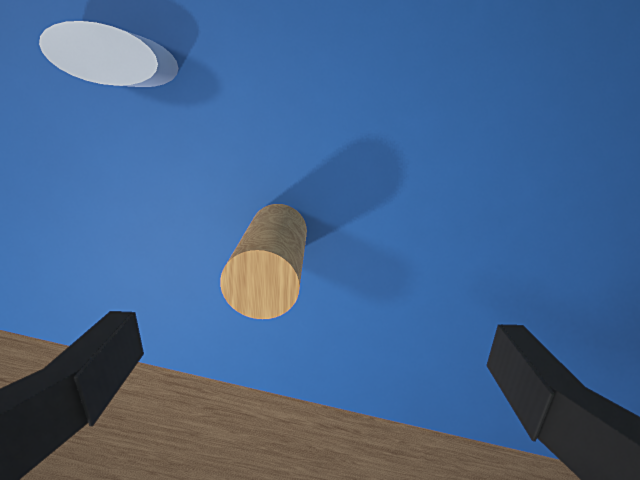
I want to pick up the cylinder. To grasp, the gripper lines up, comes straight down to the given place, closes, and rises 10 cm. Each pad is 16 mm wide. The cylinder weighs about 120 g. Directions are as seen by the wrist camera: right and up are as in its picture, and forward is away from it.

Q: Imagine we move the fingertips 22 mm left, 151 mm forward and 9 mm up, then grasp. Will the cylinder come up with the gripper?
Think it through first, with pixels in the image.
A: Open fingertips: (217, 266) and (361, 271)
Their height above the table: 60 mm
Way in: clear.
The fingers overlap it by 39 mm from their tips.
Width at the pads: 49 mm
Once gripped, the pads press on it head-on.
Weight: about 120 g
Center of mass: (271, 253), 7 mm horizontally from the middle of where it's gripped
The pads can hold that.
Answer: Yes
